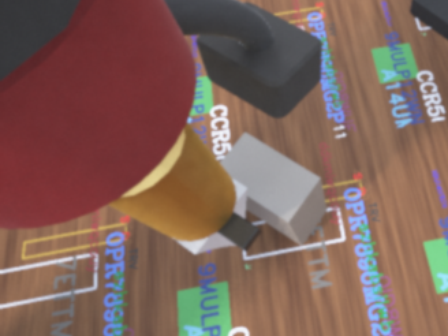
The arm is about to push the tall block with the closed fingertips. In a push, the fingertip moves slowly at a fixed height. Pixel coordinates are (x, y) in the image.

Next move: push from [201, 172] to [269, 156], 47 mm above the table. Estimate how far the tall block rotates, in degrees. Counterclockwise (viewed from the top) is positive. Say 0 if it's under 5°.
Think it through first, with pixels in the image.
In the image, it goes mostly right.
The center of mass is at [275, 193]. Projected to the push's height, it's at [271, 185].
The push's line passes above the center of mass.
Pushing right, above the center of mass, turns it clockwise.
Answer: -25
